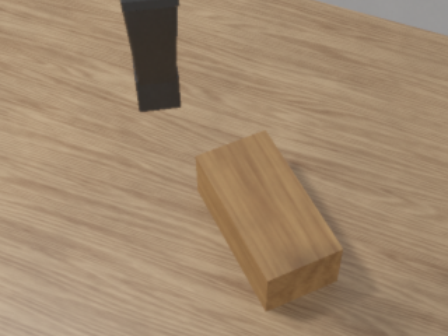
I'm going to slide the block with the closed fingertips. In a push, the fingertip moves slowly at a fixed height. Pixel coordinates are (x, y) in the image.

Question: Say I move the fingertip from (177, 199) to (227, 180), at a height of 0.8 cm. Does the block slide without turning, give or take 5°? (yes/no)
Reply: no

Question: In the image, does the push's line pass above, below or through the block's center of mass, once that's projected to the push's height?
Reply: Above it

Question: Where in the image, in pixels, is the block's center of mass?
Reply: (265, 218)

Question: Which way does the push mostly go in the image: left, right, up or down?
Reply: right
